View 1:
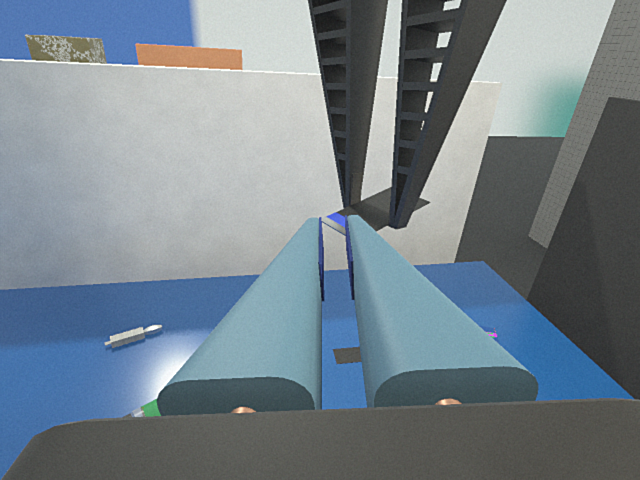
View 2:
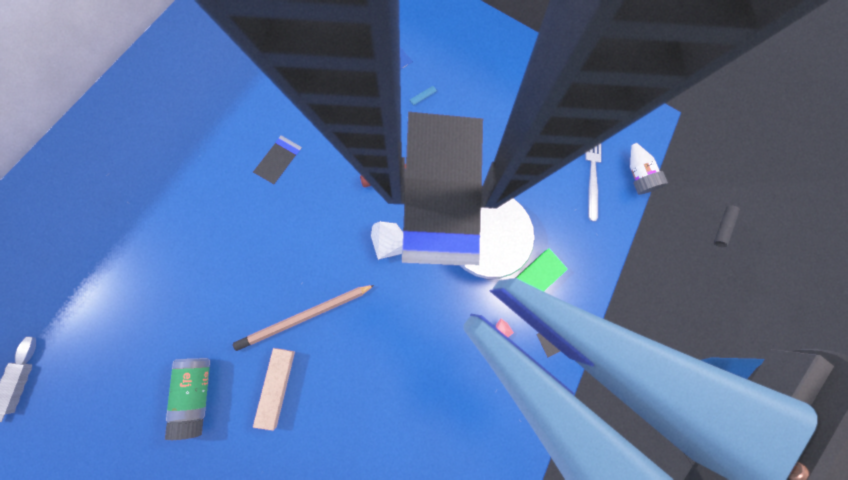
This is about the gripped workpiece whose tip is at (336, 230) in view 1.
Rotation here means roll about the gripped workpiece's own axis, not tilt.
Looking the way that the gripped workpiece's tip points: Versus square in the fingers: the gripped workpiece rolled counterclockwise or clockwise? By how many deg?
counterclockwise, 6°

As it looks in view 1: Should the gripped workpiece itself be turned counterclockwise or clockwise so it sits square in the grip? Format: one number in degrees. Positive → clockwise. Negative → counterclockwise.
-6

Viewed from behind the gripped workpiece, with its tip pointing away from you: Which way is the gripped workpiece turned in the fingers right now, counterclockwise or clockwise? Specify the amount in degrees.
counterclockwise, 6°
